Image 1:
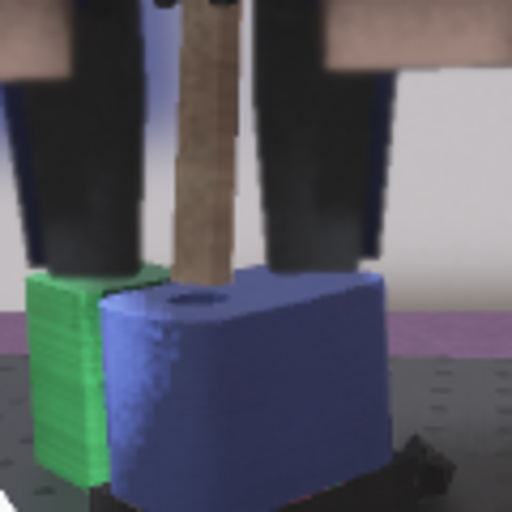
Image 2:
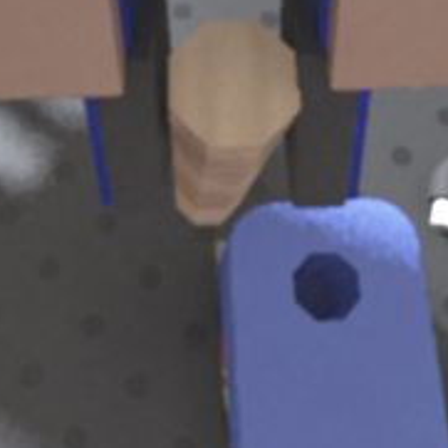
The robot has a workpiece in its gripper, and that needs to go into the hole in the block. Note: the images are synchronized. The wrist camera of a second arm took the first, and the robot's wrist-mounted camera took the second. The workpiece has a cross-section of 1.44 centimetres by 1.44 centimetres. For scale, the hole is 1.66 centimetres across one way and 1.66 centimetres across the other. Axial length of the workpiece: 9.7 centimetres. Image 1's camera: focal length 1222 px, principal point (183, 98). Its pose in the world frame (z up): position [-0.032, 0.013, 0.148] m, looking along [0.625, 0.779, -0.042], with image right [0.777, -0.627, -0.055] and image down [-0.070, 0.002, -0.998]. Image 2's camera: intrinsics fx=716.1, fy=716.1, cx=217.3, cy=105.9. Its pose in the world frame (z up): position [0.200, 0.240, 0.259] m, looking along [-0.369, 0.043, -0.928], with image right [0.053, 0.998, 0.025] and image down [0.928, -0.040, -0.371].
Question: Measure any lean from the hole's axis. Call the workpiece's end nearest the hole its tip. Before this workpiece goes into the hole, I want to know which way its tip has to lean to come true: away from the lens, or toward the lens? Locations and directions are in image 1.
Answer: Away from the lens

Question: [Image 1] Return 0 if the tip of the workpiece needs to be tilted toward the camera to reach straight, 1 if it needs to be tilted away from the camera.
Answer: 1

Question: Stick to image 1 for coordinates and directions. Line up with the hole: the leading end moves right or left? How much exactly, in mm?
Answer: left, 1 mm

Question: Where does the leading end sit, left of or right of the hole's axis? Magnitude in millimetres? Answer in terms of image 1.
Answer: right, 1 mm

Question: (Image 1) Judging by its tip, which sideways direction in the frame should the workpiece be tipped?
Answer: Right

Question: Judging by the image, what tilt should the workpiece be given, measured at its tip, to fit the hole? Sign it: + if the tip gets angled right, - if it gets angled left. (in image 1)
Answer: 5.4°

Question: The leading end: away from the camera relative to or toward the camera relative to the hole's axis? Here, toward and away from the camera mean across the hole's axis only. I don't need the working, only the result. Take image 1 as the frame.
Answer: toward

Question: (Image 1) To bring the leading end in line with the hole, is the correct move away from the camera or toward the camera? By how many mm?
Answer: away, 36 mm

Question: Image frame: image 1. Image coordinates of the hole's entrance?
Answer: (198, 299)

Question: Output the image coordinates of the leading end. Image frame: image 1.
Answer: (202, 281)

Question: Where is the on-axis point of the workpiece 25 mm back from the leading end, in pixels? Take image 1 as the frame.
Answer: (205, 179)

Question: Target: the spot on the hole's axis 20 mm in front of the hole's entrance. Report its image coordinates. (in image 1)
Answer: (194, 226)

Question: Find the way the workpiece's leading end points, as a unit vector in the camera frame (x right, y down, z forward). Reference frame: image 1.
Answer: [-0.04, 1.00, -0.05]

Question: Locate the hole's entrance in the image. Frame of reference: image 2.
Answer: (326, 286)

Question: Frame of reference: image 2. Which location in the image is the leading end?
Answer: (207, 193)

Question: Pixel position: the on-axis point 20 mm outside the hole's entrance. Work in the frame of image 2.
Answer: (341, 273)

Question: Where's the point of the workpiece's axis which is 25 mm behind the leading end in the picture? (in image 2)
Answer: (210, 178)

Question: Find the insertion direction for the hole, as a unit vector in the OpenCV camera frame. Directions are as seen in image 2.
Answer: [-0.03, 0.37, 0.93]

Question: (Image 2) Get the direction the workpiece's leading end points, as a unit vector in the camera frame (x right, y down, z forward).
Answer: [-0.05, 0.25, 0.97]

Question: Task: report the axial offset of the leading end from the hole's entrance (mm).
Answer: 12 mm

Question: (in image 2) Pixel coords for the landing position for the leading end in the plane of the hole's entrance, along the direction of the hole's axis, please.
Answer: (206, 205)

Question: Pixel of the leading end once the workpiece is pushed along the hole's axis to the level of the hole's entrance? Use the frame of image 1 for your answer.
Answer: (204, 329)

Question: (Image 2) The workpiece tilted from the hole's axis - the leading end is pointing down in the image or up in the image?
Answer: up

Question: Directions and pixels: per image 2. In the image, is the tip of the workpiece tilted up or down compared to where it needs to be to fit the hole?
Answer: up
